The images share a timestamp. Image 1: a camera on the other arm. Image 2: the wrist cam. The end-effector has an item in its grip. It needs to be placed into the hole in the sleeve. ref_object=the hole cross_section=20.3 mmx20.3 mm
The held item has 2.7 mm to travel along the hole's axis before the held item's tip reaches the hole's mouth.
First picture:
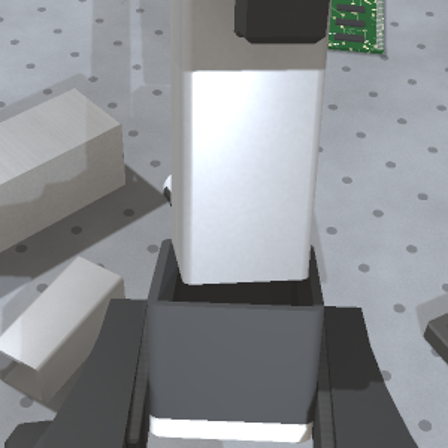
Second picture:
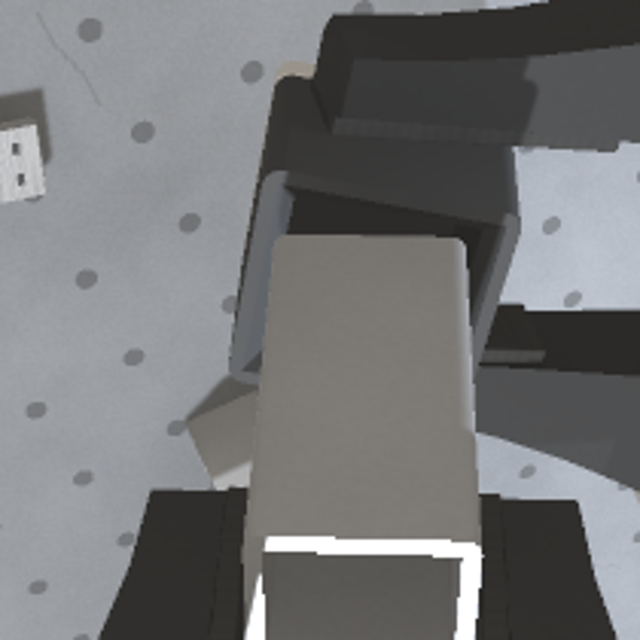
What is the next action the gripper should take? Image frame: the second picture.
Roll the item 11° clockwise, as seen from its rear end. Then push it straight in.
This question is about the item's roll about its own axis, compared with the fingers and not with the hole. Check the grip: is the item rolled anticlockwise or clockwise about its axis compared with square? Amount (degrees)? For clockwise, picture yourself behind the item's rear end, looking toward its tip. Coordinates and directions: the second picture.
0°
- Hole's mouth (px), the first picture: (236, 271)
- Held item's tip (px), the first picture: (236, 256)
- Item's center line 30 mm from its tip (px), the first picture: (243, 69)
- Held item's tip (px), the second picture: (367, 316)
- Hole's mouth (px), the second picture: (368, 301)
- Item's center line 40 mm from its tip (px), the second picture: (361, 570)
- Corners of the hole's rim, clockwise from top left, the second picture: (293, 203), (483, 239), (437, 391), (261, 359)
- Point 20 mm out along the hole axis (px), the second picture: (365, 414)
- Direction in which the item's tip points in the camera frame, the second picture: [0.04, -0.69, 0.72]
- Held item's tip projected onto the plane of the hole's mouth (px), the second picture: (368, 302)
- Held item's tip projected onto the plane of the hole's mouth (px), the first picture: (236, 271)
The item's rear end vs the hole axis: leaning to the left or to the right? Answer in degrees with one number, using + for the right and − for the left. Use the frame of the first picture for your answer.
0
